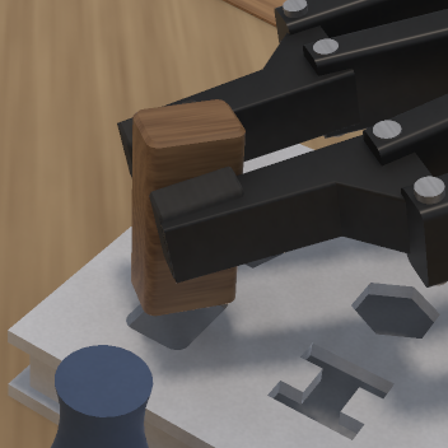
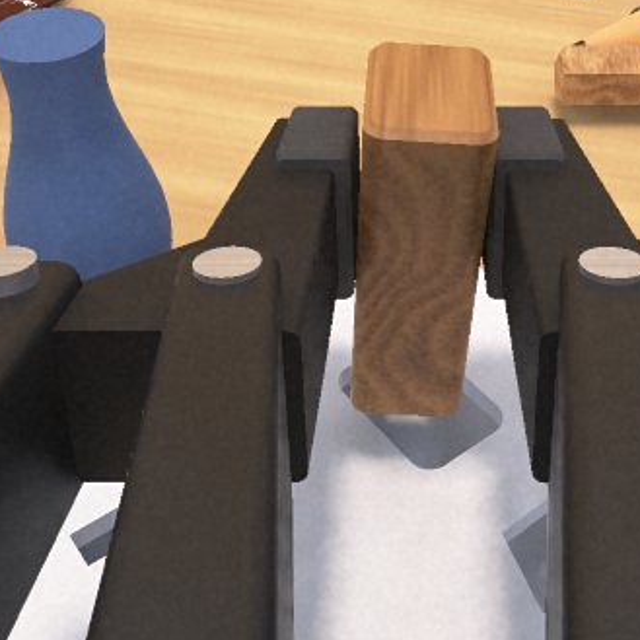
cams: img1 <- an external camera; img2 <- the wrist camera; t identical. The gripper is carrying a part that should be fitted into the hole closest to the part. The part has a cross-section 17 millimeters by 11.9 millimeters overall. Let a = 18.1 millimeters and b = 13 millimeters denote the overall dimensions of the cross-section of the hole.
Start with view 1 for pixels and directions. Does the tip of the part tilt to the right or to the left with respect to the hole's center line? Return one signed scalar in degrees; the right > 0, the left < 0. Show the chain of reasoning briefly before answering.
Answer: Tip at (182, 291)
30 mm back along its center line: (187, 151)
If it were straight, that would be at (194, 154)
The difference has a component of 7.1 px to the left
At about 5.98 px/mm, that's 7.1 / 5.98 = 1.2 mm
Its back end leans asin(1.2 / 30) = 2° that way, so its tip points to the right
=> 2
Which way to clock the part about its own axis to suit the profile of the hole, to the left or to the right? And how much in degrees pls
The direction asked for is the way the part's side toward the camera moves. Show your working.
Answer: Across its tip, its midline runs from (141, 298) to (223, 284)
Matched to the hole, that would run from (158, 314) to (205, 269)
So it's rolled about 39° to the left
=> Right, 39°
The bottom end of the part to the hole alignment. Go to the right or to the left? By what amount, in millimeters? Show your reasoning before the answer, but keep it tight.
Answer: Tip at (182, 291), hole at (177, 311)
Gap along the axis ≈ 6.1 mm
Pushed straight in, it lands at (180, 317)
Its miss has a component of 3.2 px to the right
Scale that way ≈ 5.5 px/mm
Offset = 3.2 / 5.5 = 0.6 mm
=> Left, 0.6 mm
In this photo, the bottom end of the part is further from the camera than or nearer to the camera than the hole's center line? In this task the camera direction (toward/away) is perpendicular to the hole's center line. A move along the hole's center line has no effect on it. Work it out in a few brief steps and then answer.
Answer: View 1: tip at (182, 291), hole at (177, 311)
View 2: tip at (405, 362), hole at (419, 398)
Let g be the gap along the axis, d the offset away from view 1's camera, and s the offset to the right in view 1
s ≈ 0.6 mm
In view 1 it looks 3.5 mm out along the axis: 0.75 g + 0.67 d = 3.5
In view 2 it looks -1.8 mm across the axis (right is positive): 0.95 d - 0.31 s = -1.8
Solving: g = 6.2 mm, d = -1.7 mm
=> Nearer
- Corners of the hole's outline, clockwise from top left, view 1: (120, 322), (175, 271), (233, 299), (180, 354)
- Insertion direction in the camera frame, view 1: [-0.04, 0.87, 0.50]
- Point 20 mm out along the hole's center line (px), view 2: (425, 271)
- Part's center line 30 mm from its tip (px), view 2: (425, 140)
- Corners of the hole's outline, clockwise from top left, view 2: (329, 377), (413, 329), (512, 419), (426, 478)
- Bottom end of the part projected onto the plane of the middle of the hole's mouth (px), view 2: (404, 397)
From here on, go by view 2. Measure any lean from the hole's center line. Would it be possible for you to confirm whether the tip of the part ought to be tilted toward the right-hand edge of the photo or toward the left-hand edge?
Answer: It ought to be tilted toward the right-hand edge.
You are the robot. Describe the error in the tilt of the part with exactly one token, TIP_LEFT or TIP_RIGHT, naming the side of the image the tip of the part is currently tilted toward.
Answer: TIP_LEFT
